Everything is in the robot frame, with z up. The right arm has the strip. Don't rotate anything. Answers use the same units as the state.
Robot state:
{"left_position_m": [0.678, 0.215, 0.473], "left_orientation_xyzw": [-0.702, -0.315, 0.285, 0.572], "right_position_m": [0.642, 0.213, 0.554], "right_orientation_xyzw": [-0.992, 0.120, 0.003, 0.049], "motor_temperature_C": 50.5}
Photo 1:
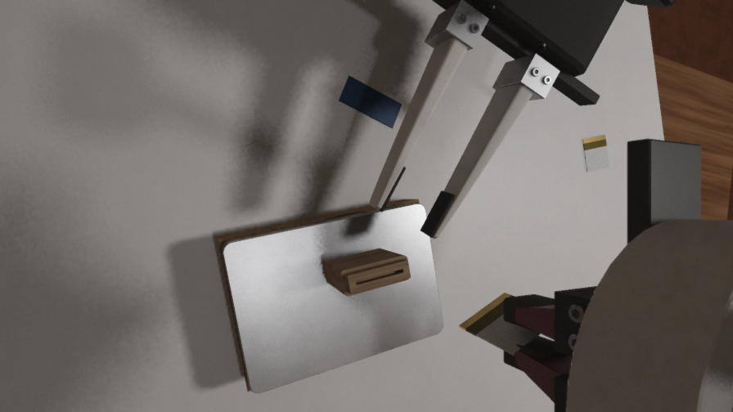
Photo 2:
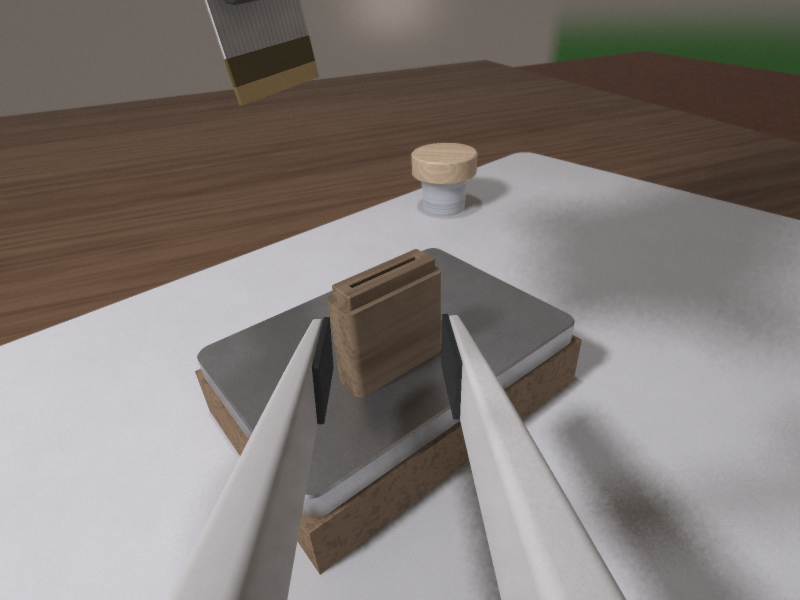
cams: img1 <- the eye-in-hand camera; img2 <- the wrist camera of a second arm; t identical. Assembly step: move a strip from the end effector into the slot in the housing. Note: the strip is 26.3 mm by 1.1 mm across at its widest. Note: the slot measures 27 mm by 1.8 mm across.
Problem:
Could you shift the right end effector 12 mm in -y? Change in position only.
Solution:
[0.000, -0.012, 0.000]
